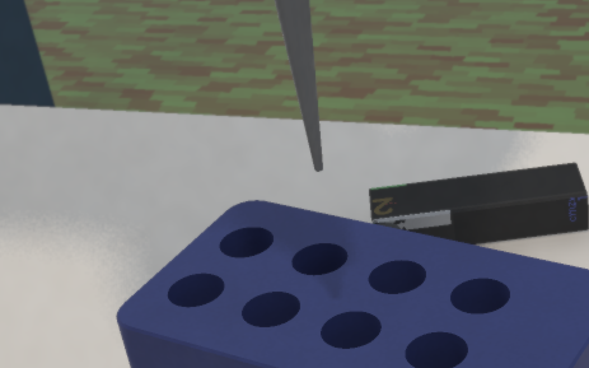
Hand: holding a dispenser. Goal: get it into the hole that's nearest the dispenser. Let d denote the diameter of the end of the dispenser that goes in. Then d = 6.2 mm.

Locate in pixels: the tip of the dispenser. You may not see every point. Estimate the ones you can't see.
[319, 169]

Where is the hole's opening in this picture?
[351, 329]

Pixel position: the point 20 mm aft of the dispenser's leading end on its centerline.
[298, 38]

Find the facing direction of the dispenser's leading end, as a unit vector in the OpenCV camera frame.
[0.10, 0.81, 0.58]

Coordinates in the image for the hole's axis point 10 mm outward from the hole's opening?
[342, 276]

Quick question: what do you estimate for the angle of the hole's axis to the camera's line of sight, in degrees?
53 degrees

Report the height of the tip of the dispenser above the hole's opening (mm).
27.8 mm

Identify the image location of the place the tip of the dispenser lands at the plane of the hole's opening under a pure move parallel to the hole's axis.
[344, 325]

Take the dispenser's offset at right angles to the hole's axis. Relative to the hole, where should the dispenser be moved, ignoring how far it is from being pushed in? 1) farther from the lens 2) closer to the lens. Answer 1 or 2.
2

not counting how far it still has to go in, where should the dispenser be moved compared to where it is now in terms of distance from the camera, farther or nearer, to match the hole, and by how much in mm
nearer, 1.3 mm

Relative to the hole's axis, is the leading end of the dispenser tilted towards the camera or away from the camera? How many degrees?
0 degrees
